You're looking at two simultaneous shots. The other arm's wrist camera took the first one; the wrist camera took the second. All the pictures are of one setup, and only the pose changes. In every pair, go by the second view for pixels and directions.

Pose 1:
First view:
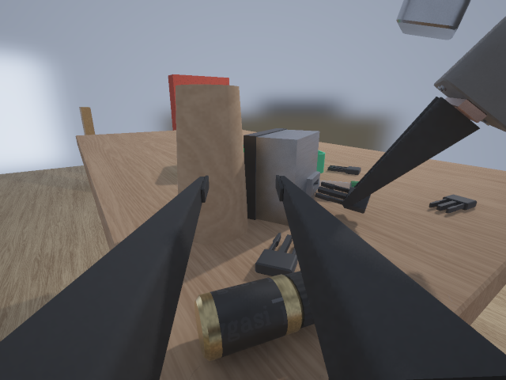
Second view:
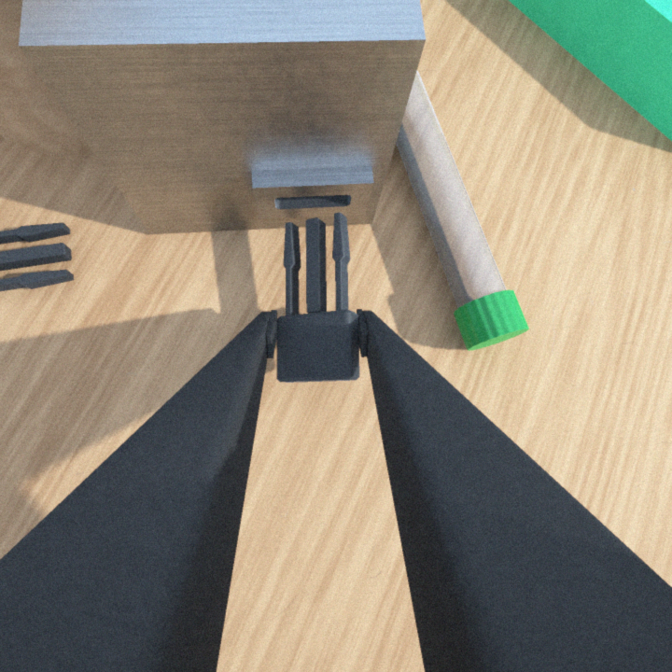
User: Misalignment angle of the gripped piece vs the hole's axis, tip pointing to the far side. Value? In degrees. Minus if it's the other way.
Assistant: -6

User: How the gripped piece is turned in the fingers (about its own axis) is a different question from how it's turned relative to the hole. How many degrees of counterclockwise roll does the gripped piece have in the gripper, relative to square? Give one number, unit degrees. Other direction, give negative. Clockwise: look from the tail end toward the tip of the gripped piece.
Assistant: 27

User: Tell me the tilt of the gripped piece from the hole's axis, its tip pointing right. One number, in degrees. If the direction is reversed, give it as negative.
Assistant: 4

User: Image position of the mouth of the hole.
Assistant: [313, 202]

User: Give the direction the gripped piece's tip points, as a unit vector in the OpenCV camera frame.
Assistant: [-0.02, -0.99, 0.13]

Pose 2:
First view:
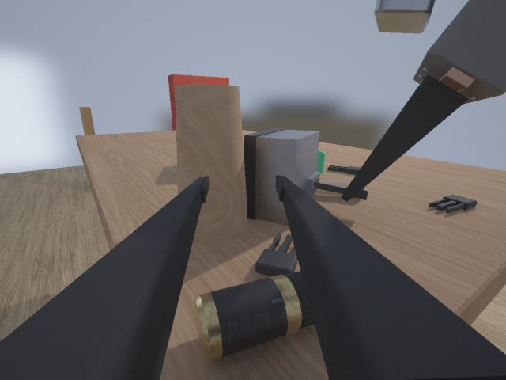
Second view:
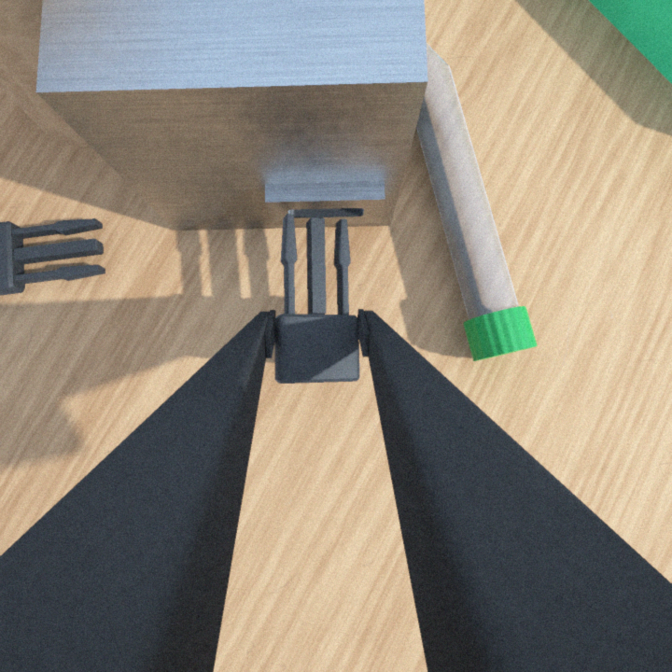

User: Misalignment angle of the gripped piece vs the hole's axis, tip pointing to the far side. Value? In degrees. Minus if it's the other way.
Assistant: -4

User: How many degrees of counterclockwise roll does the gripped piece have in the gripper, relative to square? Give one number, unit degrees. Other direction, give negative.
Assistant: -18

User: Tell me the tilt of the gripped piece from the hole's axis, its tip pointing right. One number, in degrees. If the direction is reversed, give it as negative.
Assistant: 0

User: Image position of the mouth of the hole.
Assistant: [326, 213]

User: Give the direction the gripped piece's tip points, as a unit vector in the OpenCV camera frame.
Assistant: [-0.02, -1.00, 0.06]

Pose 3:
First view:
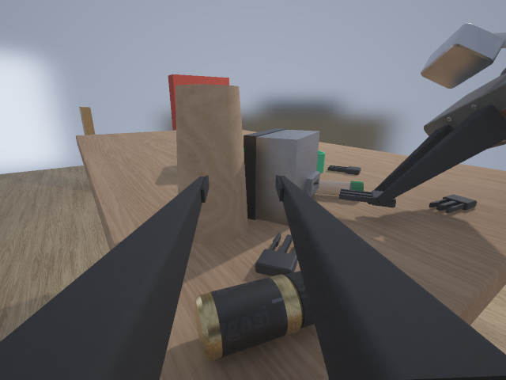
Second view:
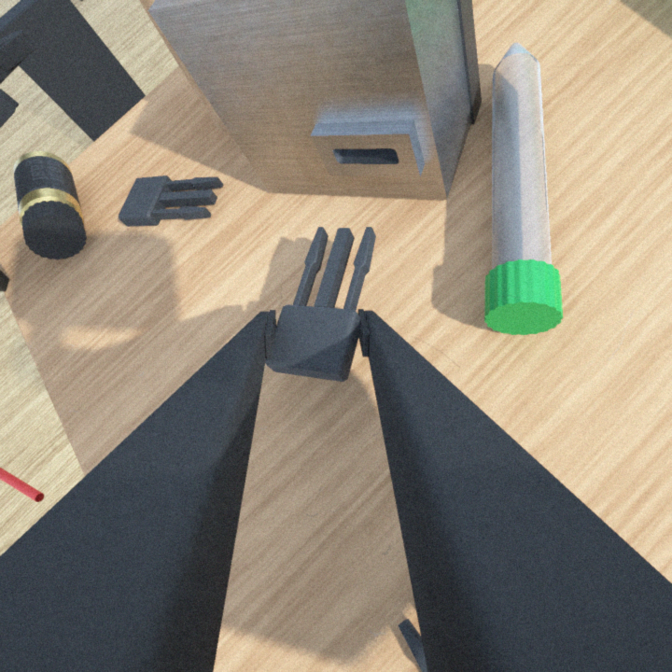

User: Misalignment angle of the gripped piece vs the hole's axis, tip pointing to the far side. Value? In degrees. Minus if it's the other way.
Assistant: 3

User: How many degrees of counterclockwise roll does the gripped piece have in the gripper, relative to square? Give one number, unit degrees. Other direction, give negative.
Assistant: 22

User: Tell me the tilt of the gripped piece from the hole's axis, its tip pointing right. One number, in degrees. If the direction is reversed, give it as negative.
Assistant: -4

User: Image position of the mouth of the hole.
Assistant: [365, 156]

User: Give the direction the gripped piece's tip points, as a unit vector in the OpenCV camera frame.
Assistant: [0.25, -0.90, 0.36]
